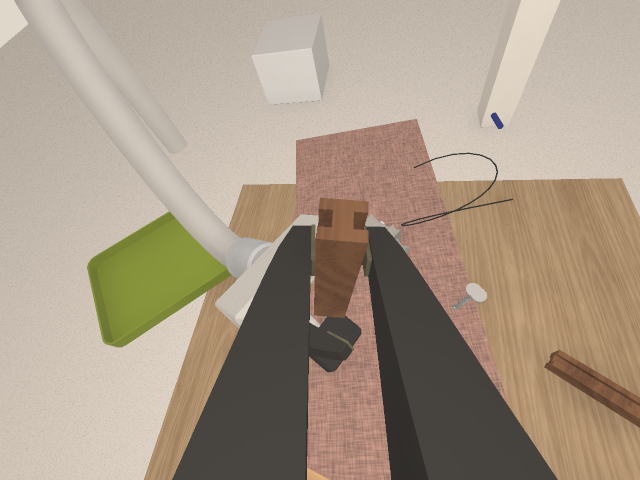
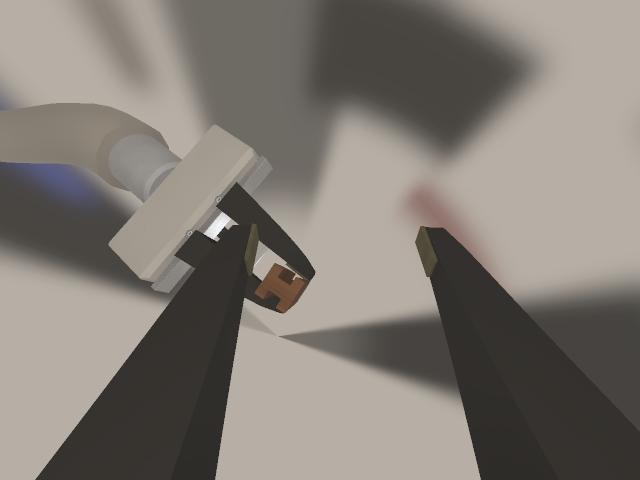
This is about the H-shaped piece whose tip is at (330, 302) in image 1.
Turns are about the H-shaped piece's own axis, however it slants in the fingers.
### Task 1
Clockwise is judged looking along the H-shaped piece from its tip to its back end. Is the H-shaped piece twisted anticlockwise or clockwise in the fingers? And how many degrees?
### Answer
Anticlockwise, 5°
